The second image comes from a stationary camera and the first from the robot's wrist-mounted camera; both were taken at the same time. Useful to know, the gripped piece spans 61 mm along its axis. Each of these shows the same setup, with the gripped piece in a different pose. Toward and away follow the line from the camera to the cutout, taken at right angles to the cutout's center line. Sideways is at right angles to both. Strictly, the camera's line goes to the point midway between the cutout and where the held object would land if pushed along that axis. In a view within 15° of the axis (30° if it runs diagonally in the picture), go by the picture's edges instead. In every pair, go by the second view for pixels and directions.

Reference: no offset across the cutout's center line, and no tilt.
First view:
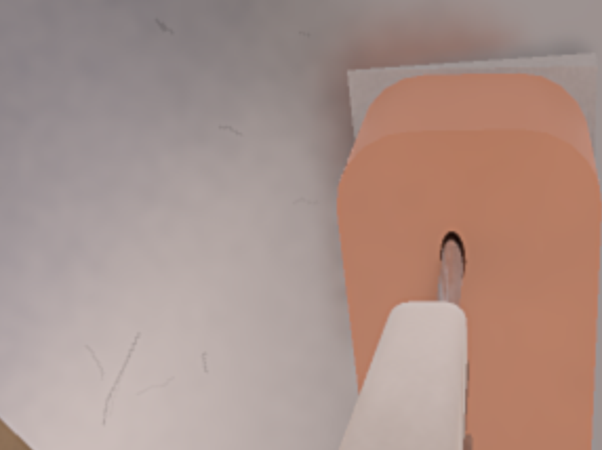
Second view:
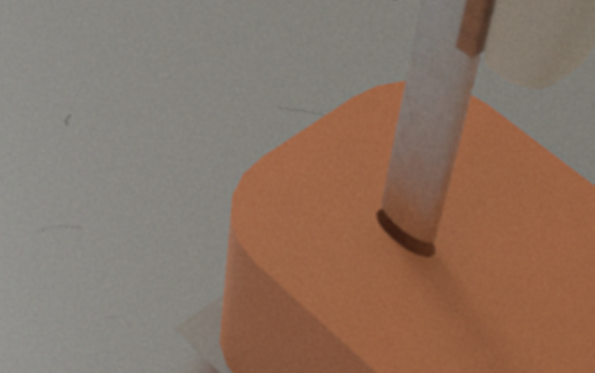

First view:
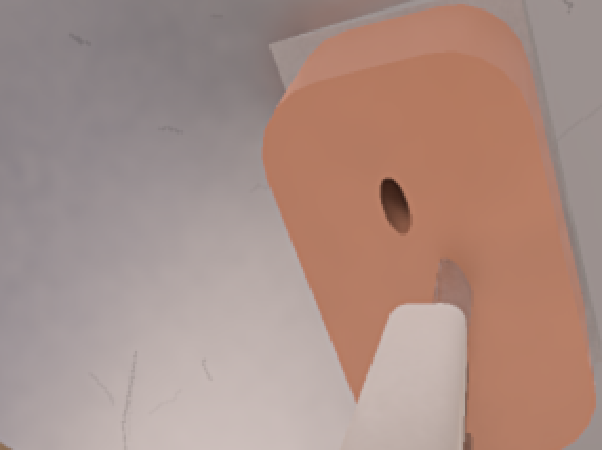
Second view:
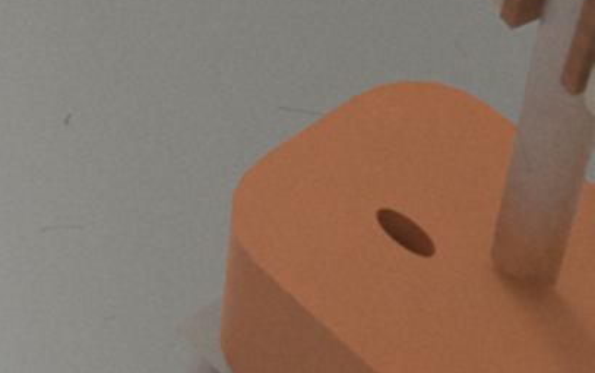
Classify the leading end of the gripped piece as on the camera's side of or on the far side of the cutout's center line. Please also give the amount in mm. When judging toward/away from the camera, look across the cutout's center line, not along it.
2.2 mm to the camera's side
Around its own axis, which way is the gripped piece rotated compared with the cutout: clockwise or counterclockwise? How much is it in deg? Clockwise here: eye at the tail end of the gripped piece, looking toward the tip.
15° counterclockwise
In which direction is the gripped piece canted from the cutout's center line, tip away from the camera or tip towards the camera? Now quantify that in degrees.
2° towards
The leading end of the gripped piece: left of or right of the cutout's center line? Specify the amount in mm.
13.0 mm right
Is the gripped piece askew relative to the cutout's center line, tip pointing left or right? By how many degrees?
3° right
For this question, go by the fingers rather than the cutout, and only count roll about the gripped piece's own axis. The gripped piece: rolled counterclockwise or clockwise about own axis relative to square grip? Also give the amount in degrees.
28° counterclockwise
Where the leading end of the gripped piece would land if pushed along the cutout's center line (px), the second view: (520, 275)

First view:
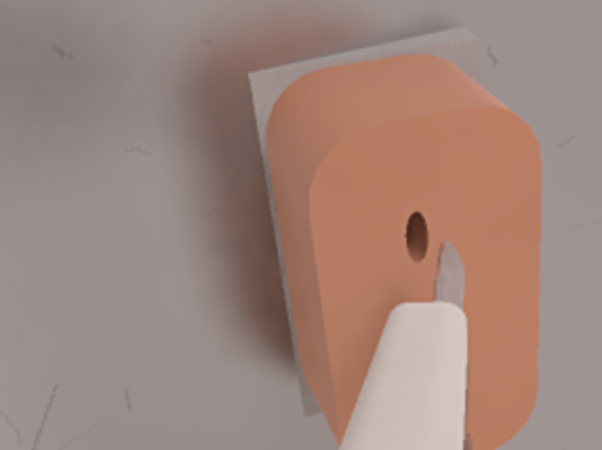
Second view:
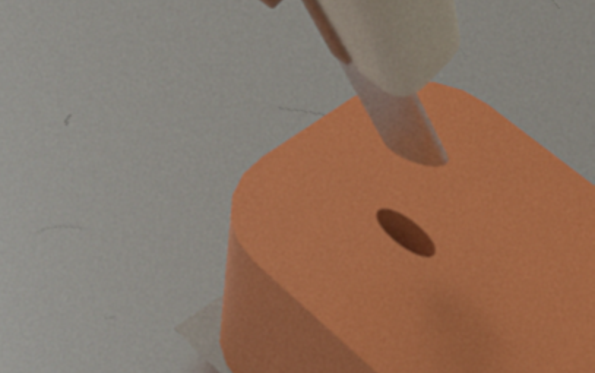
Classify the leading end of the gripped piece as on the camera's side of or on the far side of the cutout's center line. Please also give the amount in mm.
1.3 mm to the far side
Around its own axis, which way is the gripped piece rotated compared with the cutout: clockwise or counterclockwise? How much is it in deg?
14° counterclockwise
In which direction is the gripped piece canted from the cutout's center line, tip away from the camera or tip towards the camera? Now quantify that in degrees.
19° away
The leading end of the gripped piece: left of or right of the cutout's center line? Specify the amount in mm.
0.9 mm left
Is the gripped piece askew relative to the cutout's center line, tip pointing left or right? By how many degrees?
17° right
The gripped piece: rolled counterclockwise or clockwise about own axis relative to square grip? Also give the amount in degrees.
14° counterclockwise
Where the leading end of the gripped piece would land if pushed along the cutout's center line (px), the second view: (399, 221)

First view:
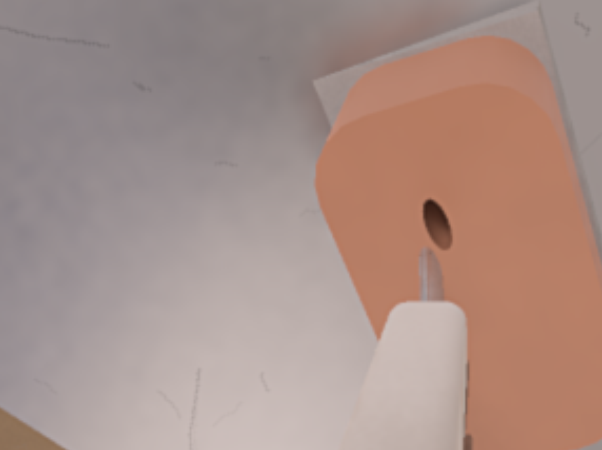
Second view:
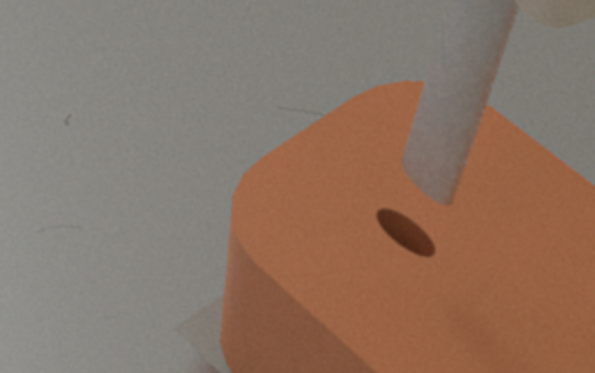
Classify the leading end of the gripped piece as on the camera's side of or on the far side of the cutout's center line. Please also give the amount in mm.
1.7 mm to the camera's side
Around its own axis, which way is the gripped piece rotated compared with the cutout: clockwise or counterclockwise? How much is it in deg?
6° clockwise
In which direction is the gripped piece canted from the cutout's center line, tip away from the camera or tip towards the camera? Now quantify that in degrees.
4° towards
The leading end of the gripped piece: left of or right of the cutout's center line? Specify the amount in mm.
1.0 mm right
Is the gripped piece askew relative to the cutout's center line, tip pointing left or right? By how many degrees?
3° left
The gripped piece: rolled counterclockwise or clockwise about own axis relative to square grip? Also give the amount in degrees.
9° counterclockwise
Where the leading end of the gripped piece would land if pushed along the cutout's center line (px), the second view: (411, 245)

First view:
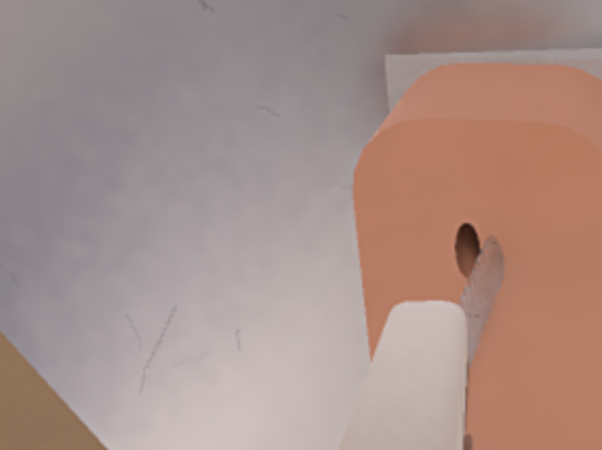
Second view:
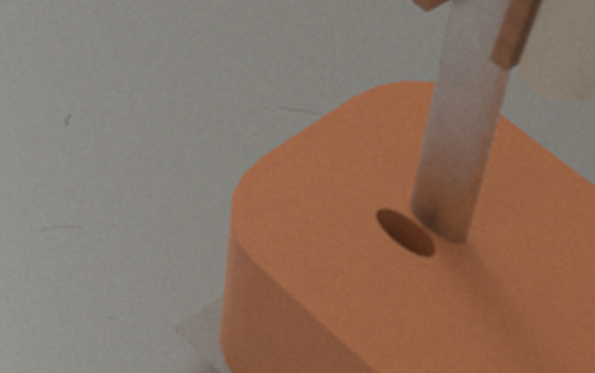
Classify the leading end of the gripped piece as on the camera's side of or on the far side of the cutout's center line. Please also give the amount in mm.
2.2 mm to the far side
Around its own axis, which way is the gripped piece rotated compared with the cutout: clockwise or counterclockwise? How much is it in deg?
4° counterclockwise
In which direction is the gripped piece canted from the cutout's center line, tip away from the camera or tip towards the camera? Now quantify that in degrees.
2° away
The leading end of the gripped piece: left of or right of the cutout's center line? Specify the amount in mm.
3.2 mm right
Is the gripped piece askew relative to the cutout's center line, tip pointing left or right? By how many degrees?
0°
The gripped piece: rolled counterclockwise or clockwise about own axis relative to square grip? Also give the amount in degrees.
4° counterclockwise
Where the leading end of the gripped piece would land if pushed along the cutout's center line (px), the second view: (437, 223)

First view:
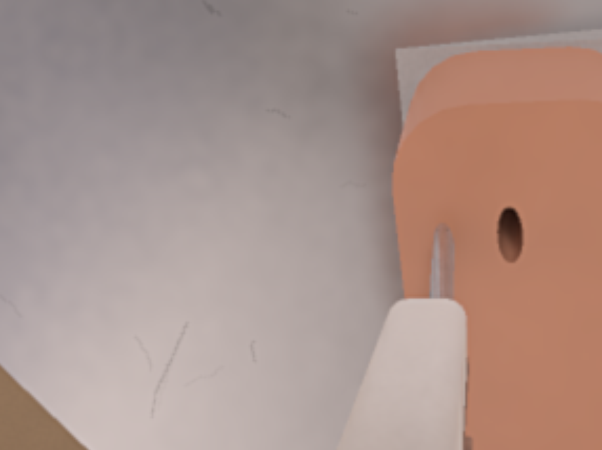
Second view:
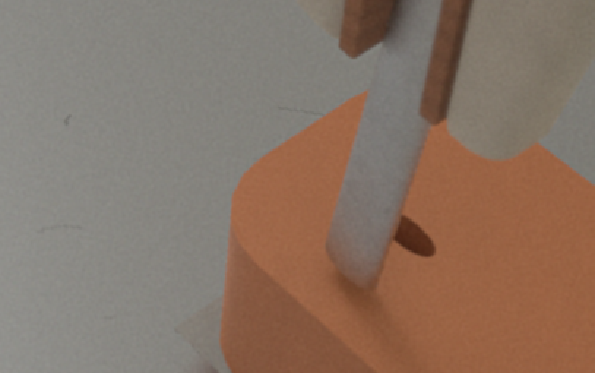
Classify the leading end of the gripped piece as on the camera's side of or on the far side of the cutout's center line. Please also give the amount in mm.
7.6 mm to the camera's side
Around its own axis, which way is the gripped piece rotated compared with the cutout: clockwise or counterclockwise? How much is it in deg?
2° clockwise
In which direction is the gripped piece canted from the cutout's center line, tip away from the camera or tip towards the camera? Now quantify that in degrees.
1° away
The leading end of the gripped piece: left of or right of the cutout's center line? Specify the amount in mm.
5.1 mm left
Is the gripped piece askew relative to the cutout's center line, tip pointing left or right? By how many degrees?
4° left
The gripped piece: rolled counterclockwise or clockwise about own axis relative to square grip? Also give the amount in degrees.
0°
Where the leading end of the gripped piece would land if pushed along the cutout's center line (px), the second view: (348, 277)
